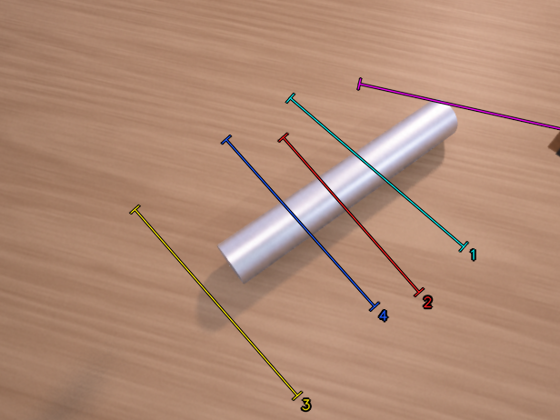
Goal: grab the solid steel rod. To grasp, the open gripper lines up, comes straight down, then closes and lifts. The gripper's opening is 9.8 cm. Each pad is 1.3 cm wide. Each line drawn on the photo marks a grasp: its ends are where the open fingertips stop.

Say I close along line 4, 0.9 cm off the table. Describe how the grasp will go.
It's held firmly, and lifts cleanly.
